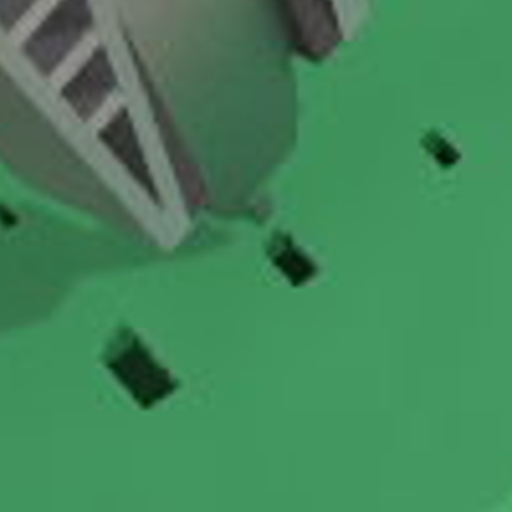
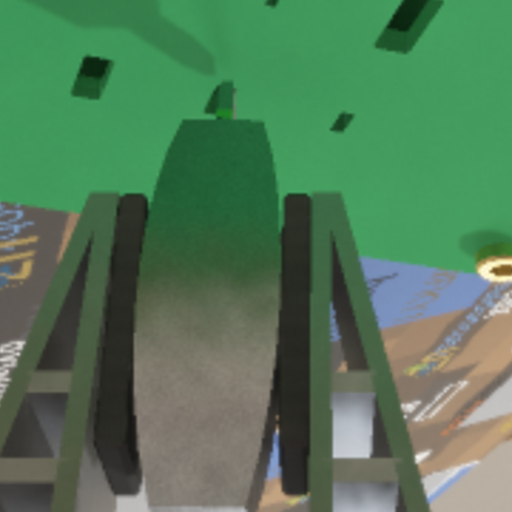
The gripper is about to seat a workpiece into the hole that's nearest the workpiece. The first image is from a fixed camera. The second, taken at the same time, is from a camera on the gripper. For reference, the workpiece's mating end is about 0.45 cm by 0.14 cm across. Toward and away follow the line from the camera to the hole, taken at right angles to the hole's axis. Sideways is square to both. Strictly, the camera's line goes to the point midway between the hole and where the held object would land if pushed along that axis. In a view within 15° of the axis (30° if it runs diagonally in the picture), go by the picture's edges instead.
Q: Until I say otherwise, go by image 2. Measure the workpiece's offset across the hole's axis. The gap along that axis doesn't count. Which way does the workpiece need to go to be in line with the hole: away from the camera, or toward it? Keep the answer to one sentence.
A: It needs to go away from the camera.

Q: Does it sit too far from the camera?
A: No.

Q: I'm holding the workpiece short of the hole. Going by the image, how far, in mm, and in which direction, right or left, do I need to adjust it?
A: 0.7 mm, left

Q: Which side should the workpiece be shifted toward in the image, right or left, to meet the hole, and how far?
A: Left, 0.7 mm

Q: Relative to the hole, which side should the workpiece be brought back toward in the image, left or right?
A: Left

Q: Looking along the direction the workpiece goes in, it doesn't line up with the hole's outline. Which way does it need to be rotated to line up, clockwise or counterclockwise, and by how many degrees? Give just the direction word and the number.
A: clockwise 19

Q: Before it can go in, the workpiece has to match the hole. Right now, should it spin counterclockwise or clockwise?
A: clockwise
